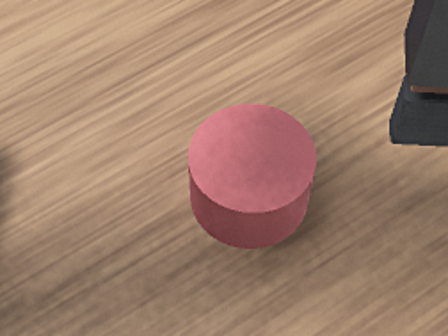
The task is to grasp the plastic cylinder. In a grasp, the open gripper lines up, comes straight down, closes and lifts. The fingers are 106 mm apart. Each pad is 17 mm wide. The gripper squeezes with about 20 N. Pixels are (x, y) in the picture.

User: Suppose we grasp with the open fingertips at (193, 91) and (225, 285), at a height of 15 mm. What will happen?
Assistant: It's held firmly, and lifts cleanly.
